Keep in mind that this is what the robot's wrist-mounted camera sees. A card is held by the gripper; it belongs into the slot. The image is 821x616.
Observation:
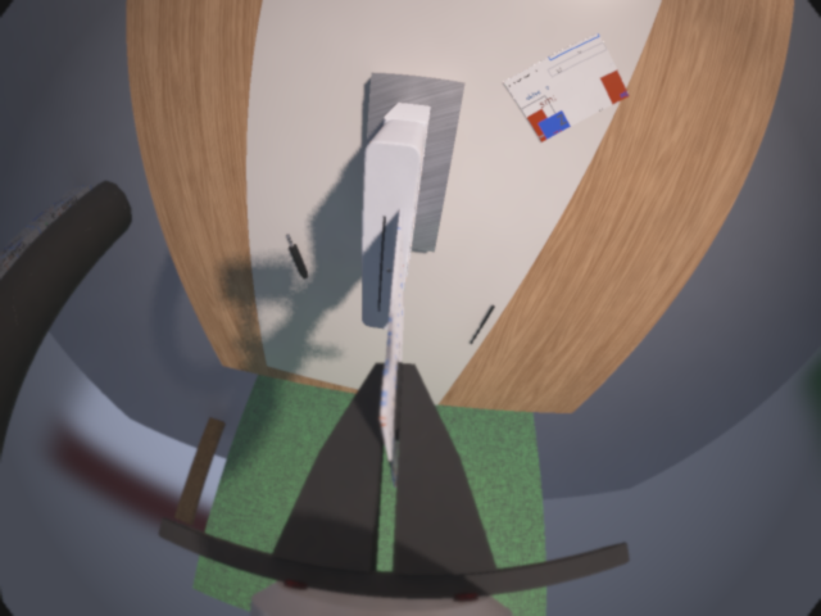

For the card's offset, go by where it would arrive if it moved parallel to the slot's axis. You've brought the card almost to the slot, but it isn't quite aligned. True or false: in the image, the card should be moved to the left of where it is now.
True

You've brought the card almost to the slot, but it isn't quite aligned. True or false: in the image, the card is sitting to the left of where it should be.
False

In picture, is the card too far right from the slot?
Yes

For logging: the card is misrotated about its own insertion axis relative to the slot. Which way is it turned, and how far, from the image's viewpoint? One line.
counterclockwise 6 degrees

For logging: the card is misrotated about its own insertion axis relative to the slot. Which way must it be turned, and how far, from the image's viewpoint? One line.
clockwise 6 degrees

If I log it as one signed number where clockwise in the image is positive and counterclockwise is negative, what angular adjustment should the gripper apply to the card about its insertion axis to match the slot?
6°

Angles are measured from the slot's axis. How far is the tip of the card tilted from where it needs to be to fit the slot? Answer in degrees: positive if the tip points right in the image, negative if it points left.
-3°

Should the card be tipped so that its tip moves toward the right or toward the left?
Its tip should move toward the right.

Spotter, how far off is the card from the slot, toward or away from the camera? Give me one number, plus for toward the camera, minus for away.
+6 mm

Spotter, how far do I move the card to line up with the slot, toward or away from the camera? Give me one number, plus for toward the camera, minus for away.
-6 mm
